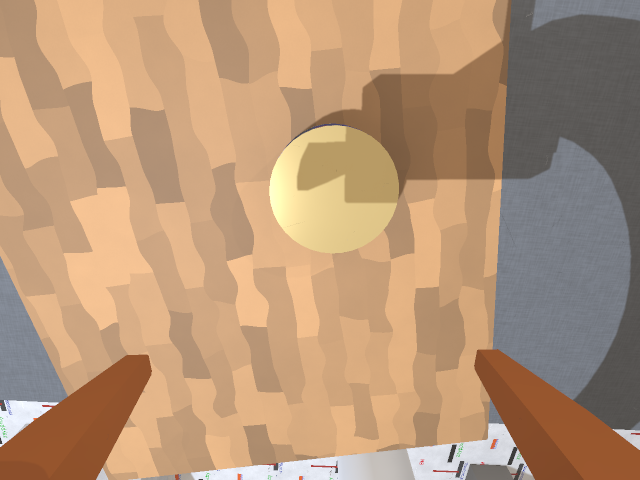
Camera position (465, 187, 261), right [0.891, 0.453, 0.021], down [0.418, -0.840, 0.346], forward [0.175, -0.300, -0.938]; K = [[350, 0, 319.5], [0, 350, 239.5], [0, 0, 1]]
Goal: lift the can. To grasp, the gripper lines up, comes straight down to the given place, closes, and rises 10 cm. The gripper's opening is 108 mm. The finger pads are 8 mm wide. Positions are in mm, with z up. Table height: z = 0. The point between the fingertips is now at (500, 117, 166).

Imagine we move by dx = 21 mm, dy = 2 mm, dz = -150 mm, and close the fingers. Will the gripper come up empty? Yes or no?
Yes

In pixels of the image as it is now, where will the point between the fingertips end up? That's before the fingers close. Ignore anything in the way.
(339, 233)
